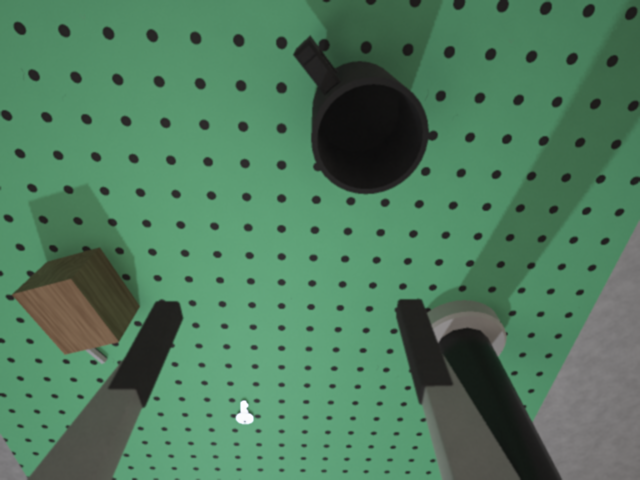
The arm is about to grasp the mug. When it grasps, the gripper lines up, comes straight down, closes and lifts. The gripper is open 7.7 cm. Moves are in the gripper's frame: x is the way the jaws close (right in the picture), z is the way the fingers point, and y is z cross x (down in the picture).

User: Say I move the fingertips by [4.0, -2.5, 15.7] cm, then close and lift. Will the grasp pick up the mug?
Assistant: Yes

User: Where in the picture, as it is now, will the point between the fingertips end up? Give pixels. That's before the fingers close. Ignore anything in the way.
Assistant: [360, 126]

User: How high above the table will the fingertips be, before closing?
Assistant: 3.7 cm

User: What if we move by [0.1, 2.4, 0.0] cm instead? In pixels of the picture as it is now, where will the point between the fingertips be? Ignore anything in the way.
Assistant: [293, 355]

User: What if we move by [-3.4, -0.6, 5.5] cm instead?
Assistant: [223, 223]

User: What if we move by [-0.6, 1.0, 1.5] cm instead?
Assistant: [277, 304]

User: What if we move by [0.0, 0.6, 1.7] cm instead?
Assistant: [292, 293]

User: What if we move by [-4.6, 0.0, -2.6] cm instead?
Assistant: [129, 368]

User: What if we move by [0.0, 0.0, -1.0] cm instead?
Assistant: [287, 328]

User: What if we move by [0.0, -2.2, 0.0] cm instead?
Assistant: [286, 258]
